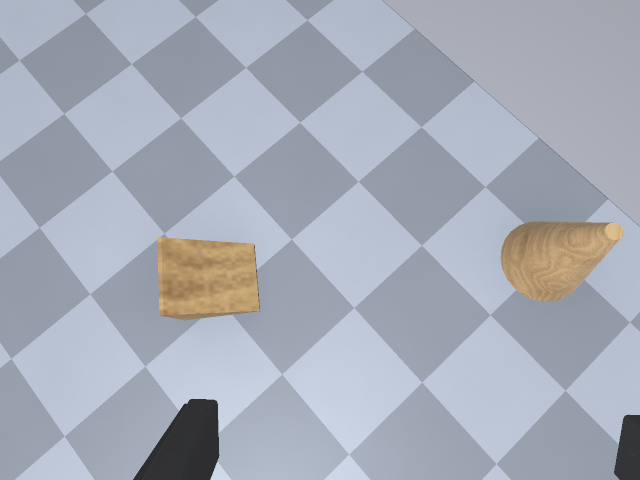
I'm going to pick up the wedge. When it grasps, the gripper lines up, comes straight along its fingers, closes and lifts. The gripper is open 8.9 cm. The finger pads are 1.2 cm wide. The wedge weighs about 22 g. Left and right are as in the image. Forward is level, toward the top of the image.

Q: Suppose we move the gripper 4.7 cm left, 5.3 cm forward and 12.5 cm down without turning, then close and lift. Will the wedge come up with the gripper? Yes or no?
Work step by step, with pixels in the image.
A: Open fingertips: [195, 279] and [360, 284]
Their height above the table: 1.8 cm
Way in: a finger hits the wedge at [163, 305].
Answer: No

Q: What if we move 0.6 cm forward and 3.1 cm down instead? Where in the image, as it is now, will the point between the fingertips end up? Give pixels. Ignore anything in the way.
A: [394, 393]
